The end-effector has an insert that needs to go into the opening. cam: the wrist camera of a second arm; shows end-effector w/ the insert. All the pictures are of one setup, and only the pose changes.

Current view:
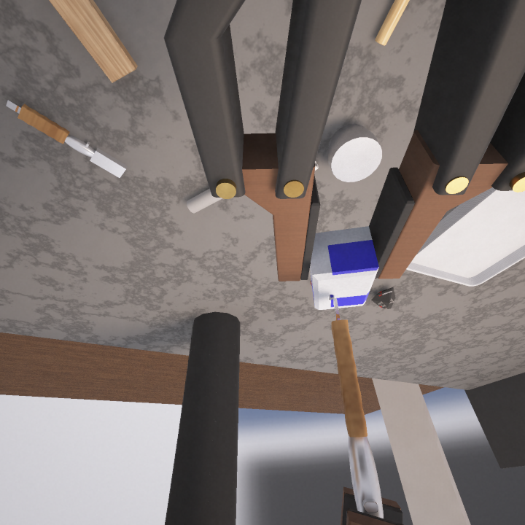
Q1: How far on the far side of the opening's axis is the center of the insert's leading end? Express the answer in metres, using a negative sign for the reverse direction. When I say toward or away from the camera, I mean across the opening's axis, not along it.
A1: -0.0032
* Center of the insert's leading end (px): (335, 300)
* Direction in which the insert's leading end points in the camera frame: [-0.05, -0.89, 0.46]

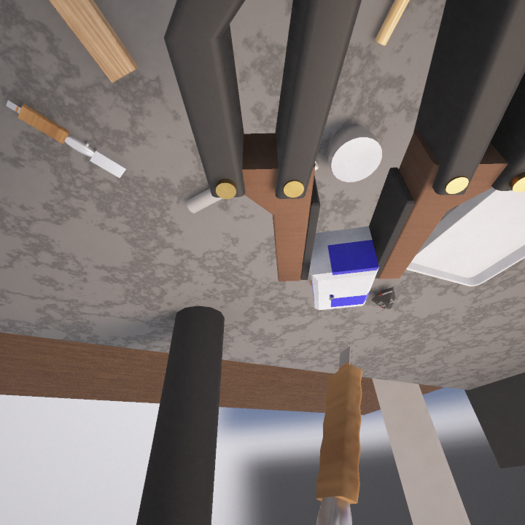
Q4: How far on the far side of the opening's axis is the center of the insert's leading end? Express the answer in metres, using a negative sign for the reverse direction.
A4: 0.0000
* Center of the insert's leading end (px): (346, 350)
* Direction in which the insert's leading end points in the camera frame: [0.25, -0.66, 0.71]

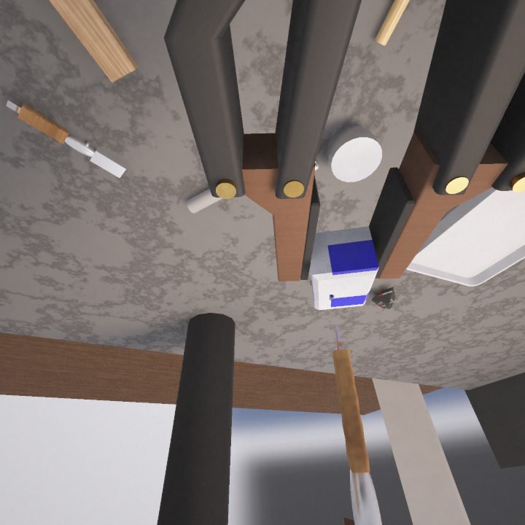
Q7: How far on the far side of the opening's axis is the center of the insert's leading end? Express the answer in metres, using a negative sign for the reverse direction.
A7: 0.0000
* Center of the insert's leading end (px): (336, 326)
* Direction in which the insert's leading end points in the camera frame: [-0.05, -0.89, 0.46]

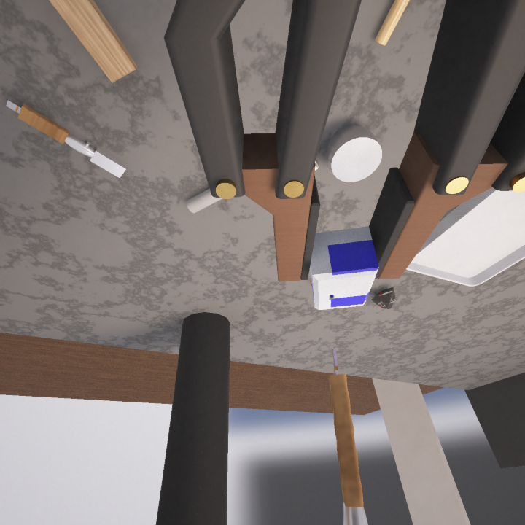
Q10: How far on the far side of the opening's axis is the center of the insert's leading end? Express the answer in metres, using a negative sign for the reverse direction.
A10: 0.0006
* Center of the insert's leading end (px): (333, 349)
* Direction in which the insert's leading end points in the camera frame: [-0.02, -0.88, 0.47]

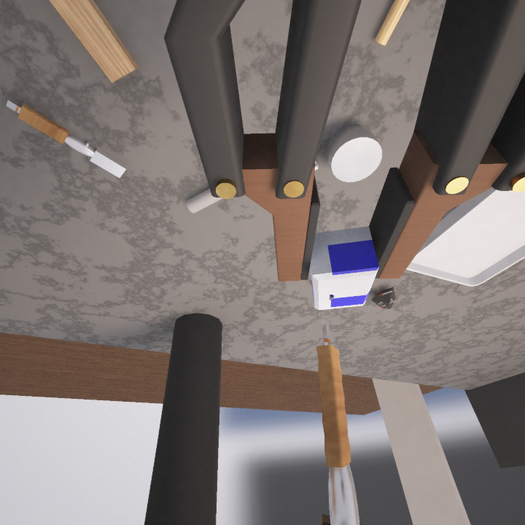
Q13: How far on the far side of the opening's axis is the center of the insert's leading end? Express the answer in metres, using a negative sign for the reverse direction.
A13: -0.0012
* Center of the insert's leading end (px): (325, 322)
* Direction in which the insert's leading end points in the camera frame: [-0.01, -0.89, 0.45]

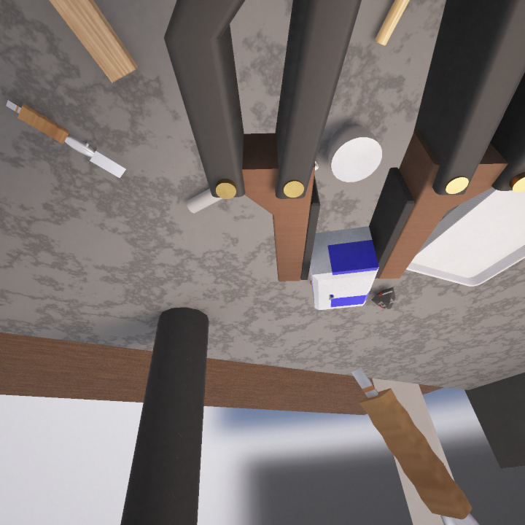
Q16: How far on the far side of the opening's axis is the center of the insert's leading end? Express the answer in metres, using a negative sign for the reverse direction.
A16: -0.0026
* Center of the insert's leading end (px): (356, 369)
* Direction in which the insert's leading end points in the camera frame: [-0.51, -0.79, 0.35]
